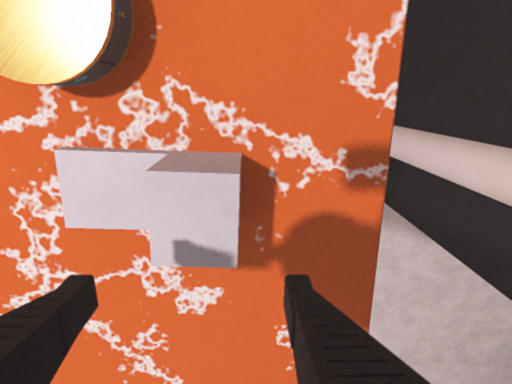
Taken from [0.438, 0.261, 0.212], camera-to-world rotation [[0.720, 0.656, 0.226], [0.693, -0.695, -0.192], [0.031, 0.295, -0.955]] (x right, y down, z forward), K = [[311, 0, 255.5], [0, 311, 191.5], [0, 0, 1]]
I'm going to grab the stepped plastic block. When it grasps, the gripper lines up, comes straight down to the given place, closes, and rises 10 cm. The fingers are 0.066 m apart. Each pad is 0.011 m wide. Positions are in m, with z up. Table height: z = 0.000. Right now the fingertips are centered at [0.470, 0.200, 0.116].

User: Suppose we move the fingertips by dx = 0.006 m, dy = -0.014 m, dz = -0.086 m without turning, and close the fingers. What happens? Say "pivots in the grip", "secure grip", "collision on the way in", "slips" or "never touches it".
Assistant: secure grip

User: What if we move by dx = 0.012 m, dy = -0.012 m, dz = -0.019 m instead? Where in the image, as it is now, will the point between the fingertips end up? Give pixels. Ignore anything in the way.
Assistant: [201, 297]

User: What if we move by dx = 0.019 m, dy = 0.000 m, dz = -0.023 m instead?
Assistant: [233, 285]
